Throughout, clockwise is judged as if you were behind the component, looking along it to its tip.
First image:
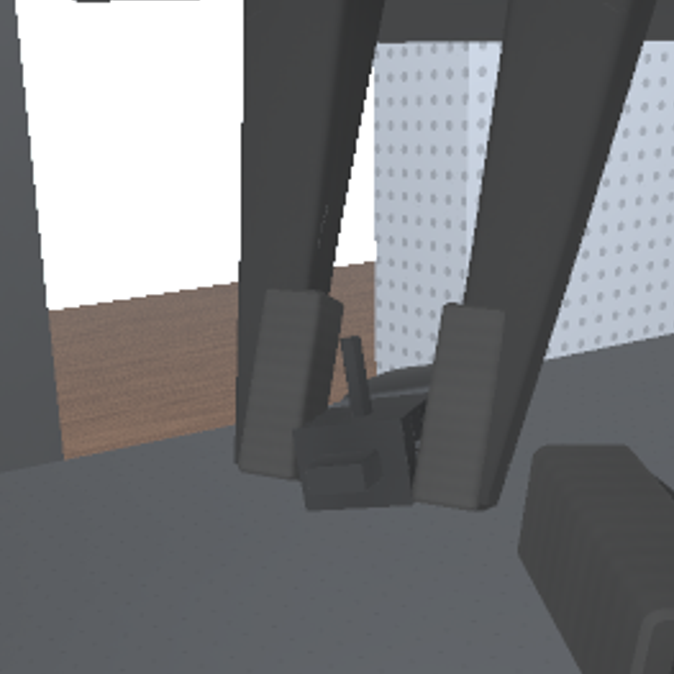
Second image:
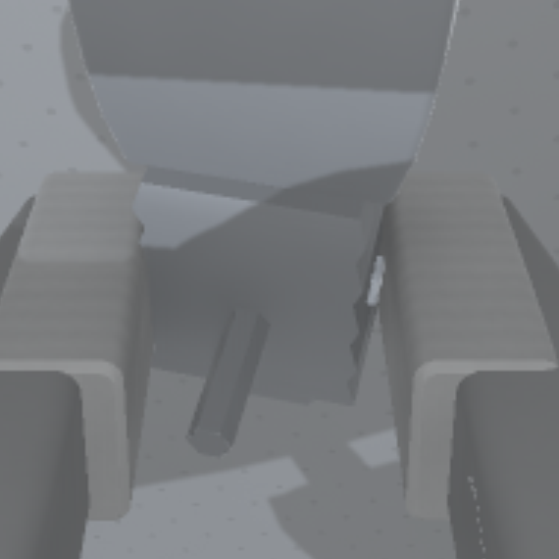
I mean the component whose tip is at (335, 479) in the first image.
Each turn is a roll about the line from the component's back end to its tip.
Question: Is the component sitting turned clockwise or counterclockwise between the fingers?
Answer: Clockwise
